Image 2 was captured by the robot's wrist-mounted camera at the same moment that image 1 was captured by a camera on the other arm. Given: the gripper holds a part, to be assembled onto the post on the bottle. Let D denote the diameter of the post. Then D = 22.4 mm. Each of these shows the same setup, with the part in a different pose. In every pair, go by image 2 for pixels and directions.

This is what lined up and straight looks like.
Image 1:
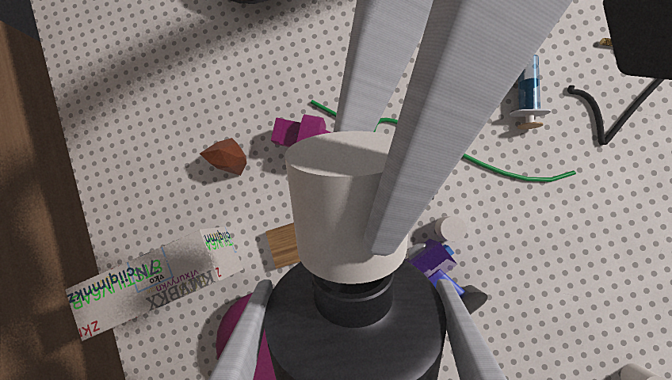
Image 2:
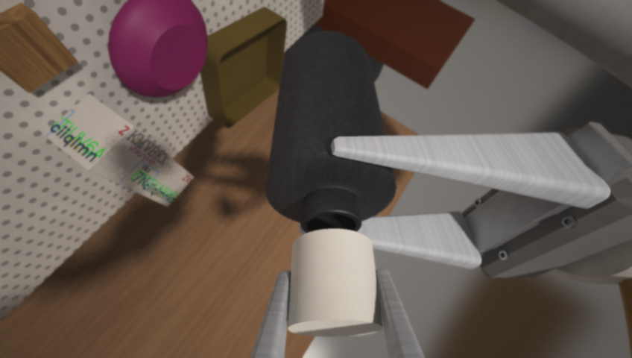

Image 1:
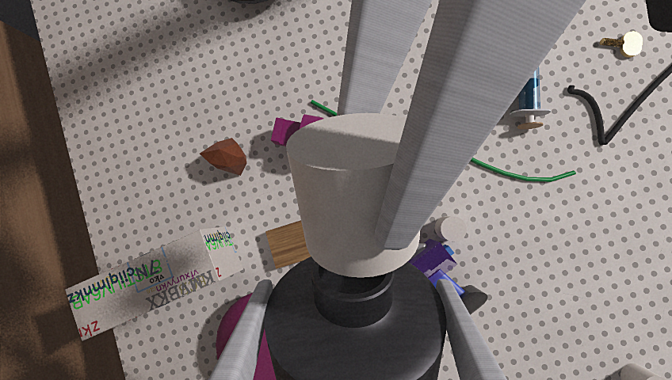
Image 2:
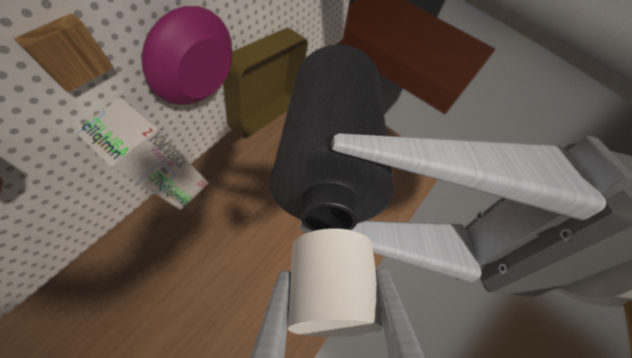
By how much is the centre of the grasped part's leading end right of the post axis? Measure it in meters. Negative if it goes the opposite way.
0.0017
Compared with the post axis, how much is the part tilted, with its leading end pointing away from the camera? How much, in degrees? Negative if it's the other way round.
-4
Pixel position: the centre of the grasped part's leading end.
(332,246)

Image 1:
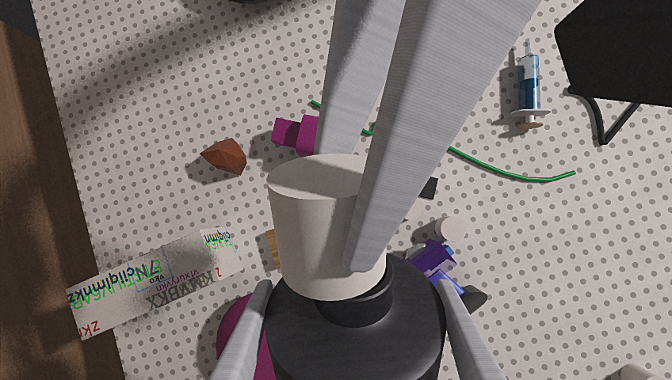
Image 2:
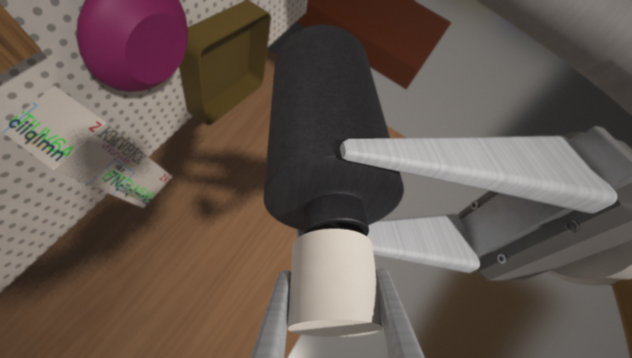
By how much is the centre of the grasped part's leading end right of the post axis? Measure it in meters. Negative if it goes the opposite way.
-0.0019
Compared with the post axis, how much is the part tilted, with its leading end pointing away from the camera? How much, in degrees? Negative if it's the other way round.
1
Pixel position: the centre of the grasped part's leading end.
(332,246)

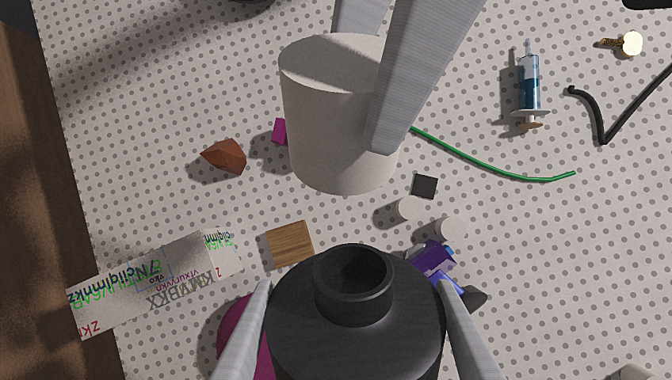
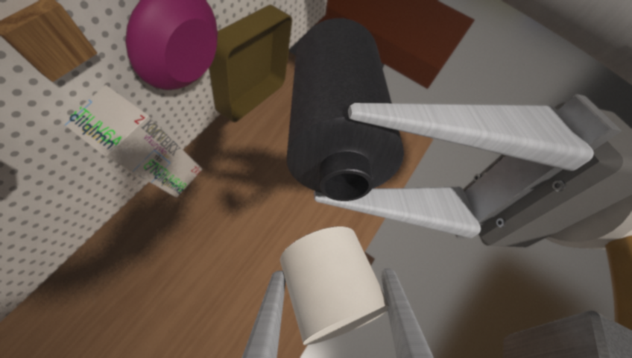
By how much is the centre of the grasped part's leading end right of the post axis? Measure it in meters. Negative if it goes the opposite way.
-0.0116
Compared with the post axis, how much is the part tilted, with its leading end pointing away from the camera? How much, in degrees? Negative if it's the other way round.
-2
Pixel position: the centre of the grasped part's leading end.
(318,248)
